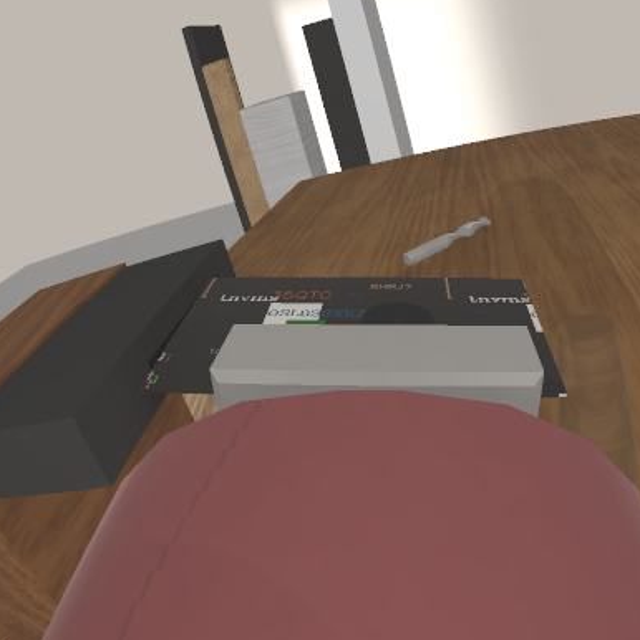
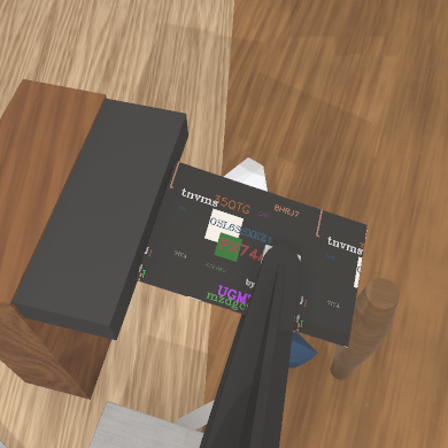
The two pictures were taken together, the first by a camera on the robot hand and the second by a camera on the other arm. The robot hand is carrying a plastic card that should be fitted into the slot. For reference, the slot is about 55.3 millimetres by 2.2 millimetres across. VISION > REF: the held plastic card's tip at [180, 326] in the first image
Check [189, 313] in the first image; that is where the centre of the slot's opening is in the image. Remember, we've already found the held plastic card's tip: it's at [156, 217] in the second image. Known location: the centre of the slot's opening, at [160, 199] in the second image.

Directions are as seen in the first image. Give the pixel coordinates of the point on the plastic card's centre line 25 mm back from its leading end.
[280, 326]

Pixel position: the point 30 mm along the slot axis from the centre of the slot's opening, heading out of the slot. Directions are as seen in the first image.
[298, 287]

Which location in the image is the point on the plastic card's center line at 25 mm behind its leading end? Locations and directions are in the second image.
[216, 237]

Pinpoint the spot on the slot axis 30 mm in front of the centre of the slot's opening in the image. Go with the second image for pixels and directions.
[232, 214]

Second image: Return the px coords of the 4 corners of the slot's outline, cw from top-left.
[179, 144], [179, 147], [139, 260], [139, 257]

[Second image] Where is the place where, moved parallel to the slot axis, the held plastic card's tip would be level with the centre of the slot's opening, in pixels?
[153, 216]

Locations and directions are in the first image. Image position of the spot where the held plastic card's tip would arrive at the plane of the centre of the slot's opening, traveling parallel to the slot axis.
[176, 326]

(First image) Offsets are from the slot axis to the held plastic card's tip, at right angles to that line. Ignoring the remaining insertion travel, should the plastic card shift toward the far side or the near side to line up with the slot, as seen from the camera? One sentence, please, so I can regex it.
It should shift toward the far side.

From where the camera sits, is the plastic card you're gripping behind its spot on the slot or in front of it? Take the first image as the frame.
In front

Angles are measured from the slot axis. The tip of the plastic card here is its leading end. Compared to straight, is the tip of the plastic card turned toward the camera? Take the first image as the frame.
Yes

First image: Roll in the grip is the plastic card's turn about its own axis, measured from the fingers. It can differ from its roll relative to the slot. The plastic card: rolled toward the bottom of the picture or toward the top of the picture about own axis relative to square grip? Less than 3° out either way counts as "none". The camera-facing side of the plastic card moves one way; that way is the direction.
none

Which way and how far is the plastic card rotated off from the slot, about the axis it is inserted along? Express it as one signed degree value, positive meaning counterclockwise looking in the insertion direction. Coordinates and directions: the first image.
+3°

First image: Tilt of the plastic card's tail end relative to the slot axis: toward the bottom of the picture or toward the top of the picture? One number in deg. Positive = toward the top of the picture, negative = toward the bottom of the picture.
-13

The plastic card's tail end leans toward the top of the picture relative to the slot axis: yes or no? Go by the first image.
No
